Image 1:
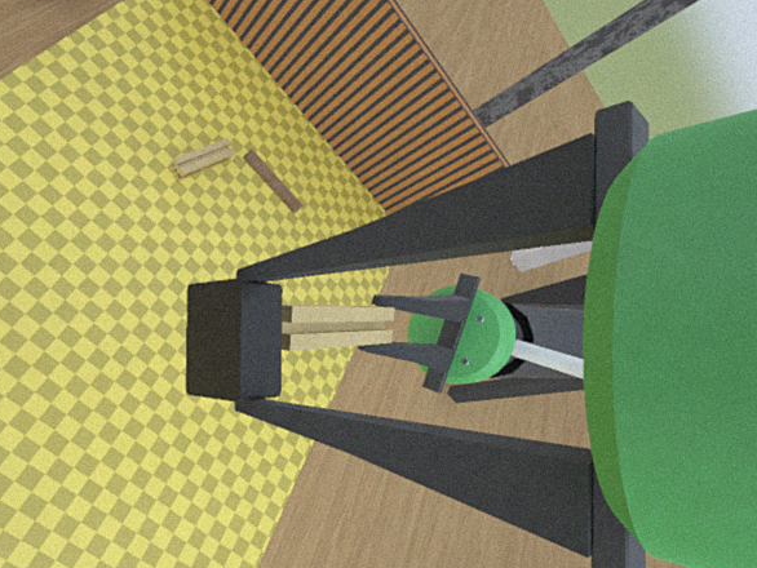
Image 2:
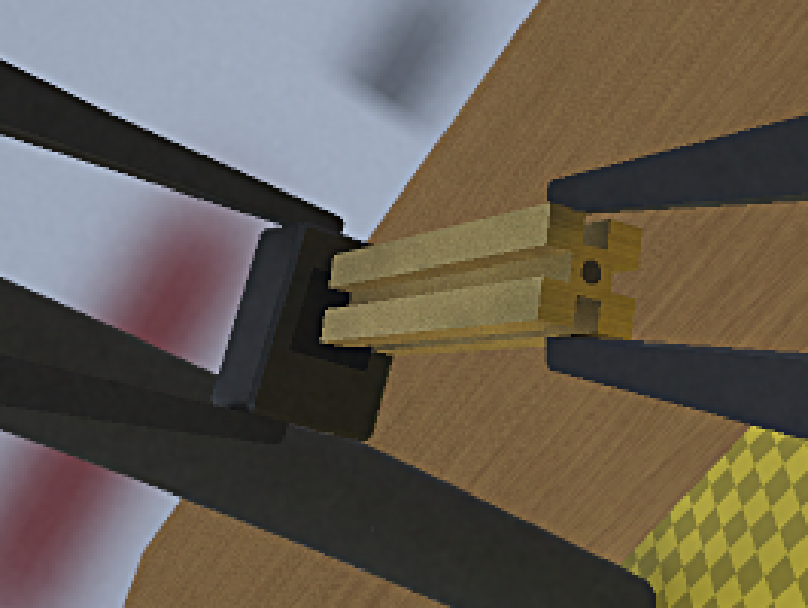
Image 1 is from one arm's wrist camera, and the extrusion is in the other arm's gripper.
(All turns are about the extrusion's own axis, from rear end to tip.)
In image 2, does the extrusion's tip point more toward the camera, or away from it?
Away
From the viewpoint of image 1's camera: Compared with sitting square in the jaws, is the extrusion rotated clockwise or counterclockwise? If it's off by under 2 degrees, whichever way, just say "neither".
Counterclockwise
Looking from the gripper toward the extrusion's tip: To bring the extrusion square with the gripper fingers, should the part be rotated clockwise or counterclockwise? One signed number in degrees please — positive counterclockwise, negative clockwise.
11
